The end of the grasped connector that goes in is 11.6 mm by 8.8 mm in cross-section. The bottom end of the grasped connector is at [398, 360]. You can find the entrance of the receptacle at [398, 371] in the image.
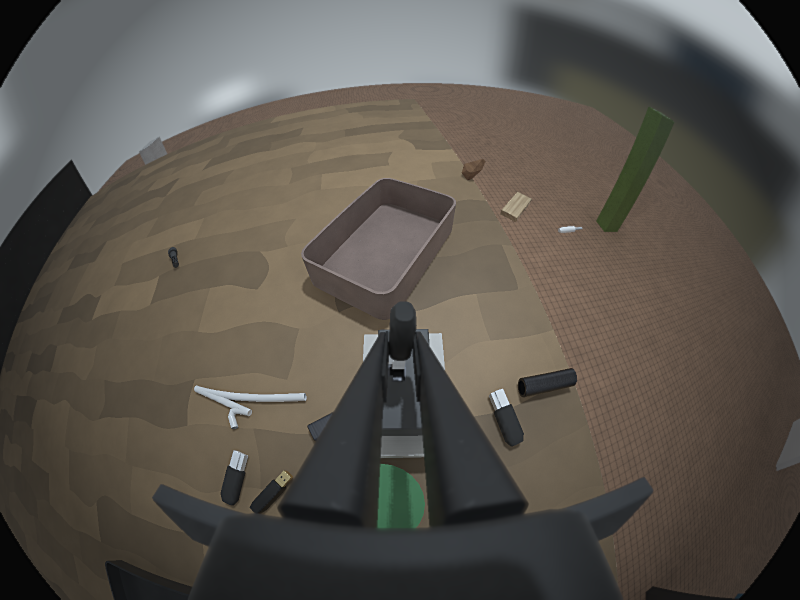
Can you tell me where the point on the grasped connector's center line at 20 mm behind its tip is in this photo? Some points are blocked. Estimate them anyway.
[400, 343]
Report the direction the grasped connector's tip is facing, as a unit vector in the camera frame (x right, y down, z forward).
[-0.06, 0.62, 0.78]
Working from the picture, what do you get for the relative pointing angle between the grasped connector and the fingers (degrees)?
57.4°
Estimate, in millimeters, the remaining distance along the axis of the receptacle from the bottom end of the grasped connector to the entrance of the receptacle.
10.6 mm
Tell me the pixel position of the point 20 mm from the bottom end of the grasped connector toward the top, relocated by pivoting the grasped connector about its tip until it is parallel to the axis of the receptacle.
[397, 345]
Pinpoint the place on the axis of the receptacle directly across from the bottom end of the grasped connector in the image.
[398, 365]
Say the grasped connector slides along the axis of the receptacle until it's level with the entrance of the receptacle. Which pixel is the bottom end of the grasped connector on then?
[398, 366]
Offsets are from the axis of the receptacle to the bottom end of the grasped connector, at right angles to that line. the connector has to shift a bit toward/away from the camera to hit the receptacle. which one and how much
toward, 3.0 mm
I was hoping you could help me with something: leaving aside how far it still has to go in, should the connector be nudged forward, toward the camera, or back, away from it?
forward
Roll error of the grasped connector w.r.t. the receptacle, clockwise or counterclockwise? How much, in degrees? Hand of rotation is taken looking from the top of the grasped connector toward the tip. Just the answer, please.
0.0°
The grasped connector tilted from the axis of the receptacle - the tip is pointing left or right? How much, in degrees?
Left, 4.1°
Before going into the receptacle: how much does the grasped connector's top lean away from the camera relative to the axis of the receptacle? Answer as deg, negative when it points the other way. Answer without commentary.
+4.0
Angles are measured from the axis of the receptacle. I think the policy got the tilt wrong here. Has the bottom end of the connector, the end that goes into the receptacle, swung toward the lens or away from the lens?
toward
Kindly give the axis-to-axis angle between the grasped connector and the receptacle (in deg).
5.7°
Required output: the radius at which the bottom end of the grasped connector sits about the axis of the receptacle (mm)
3.0 mm
